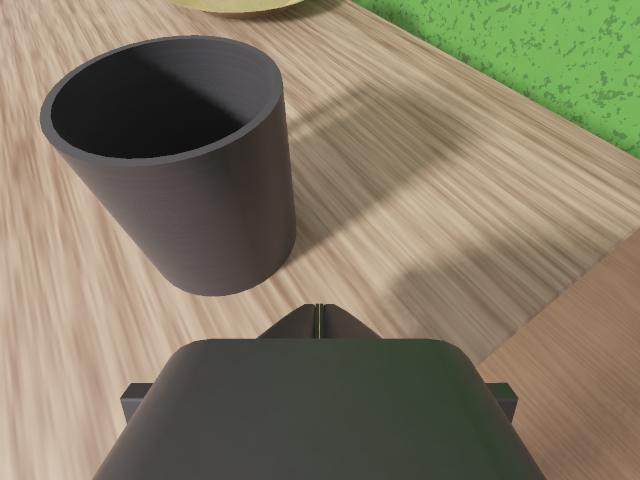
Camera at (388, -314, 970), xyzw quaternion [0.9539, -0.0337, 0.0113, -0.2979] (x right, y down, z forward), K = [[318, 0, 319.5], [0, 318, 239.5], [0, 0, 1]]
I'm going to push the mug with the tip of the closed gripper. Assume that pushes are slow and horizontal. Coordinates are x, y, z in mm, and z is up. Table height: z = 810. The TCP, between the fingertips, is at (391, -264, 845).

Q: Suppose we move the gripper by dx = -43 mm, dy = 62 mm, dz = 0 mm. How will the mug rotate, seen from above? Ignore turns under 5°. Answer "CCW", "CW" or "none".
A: none

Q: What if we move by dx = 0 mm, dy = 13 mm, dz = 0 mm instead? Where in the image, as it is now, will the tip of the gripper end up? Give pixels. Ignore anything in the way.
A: (317, 285)

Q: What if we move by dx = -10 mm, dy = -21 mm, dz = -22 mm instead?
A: (300, 381)

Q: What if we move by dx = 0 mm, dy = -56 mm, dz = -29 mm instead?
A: (329, 478)

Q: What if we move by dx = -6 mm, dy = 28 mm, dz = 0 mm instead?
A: (302, 256)

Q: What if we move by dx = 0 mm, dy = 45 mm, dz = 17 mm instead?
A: (312, 203)

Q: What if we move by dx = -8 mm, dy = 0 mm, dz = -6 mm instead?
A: (301, 320)

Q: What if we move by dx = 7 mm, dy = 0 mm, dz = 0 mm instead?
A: (335, 312)

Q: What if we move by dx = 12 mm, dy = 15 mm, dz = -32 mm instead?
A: (340, 308)
